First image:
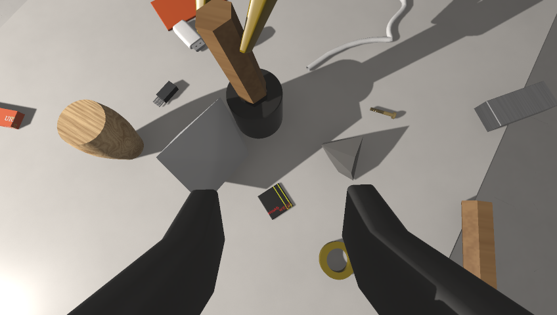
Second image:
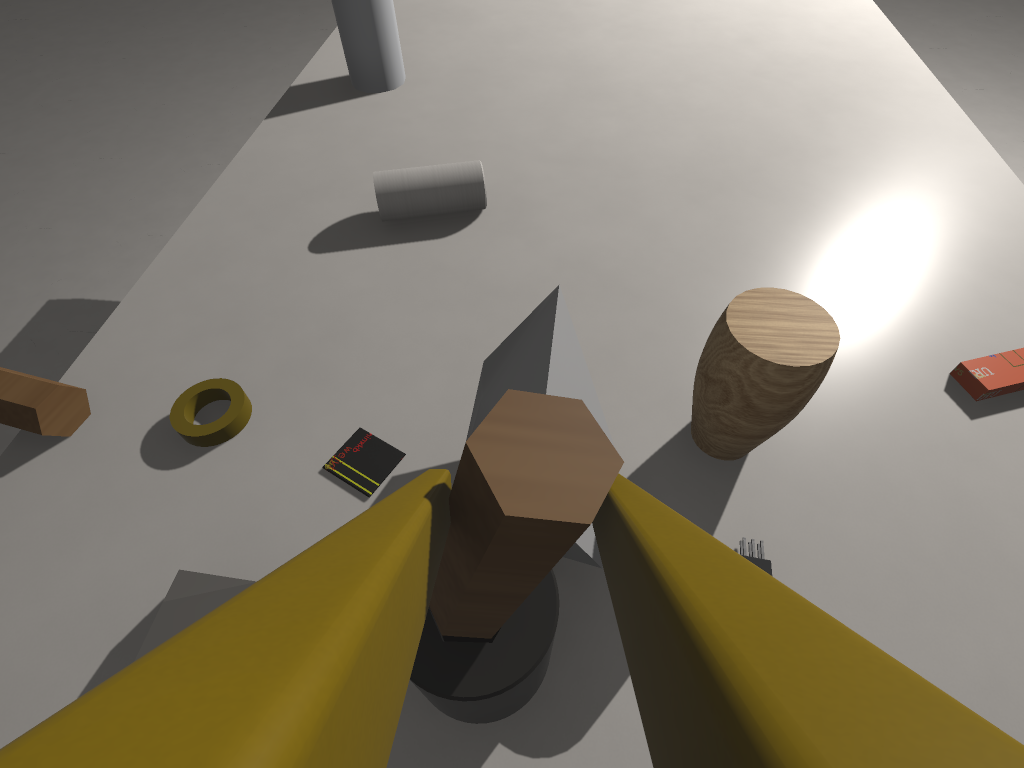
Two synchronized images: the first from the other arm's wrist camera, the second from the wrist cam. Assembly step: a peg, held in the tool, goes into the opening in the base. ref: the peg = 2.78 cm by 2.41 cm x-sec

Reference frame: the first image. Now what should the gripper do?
Tilt the peg's top 10 degrees right and 9 degrees to the near side, pivoting on its lower end. Then guide it straight in.
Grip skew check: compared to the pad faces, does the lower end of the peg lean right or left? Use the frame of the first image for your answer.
right
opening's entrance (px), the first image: (253, 93)
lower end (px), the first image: (253, 90)
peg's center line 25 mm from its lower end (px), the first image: (244, 73)
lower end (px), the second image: (469, 592)
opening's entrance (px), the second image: (470, 597)
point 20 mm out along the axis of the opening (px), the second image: (465, 575)
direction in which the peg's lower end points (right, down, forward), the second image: [-0.22, 0.58, 0.78]
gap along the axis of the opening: 5.0 mm
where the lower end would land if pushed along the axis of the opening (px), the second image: (470, 597)
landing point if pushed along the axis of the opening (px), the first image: (253, 93)
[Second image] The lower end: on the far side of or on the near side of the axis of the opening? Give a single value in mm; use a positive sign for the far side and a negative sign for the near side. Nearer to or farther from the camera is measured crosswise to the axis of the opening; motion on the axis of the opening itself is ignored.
0.1
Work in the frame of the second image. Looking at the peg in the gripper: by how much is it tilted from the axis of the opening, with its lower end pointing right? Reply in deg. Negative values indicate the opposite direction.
-12
